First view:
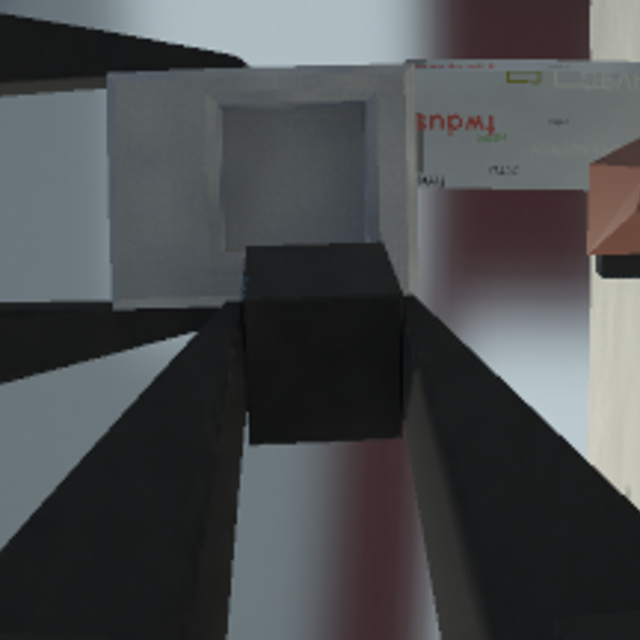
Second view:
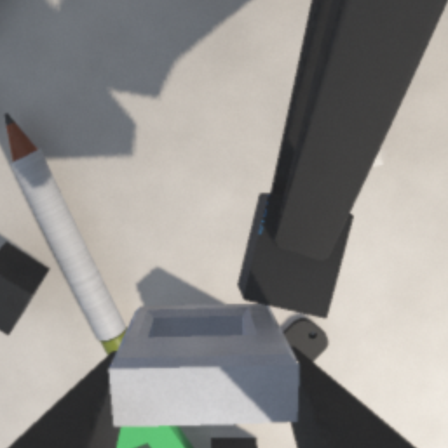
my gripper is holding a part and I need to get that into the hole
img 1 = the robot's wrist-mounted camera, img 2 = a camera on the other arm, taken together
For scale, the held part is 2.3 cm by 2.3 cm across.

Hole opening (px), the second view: (197, 321)
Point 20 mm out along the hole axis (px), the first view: (289, 170)
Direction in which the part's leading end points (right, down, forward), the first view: [-0.12, -0.31, 0.94]
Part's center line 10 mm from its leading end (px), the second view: (288, 267)
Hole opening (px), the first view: (292, 175)
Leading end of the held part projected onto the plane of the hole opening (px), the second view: (279, 316)
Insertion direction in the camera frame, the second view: [0.01, 0.95, 0.30]
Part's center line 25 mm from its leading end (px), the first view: (323, 363)
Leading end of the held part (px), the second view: (279, 301)
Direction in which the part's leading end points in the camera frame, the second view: [-0.23, 0.94, 0.25]

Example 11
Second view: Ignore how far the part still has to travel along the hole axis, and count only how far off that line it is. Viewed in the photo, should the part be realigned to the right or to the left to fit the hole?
Left

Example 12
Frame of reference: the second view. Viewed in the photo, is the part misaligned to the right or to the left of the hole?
Right

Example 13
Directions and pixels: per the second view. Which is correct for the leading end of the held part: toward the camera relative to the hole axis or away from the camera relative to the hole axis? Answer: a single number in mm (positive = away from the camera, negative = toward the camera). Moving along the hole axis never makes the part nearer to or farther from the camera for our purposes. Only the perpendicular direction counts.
5.0

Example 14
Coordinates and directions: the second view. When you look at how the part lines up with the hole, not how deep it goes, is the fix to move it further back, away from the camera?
No
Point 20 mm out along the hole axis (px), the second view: (195, 248)

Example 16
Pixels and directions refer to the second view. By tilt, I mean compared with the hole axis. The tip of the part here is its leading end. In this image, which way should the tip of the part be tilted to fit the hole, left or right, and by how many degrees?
Right, 14 degrees
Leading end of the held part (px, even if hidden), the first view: (316, 308)
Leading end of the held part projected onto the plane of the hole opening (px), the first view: (316, 305)
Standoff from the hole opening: 4.2 mm
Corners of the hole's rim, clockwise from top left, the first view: (216, 103), (365, 99), (369, 248), (220, 252)
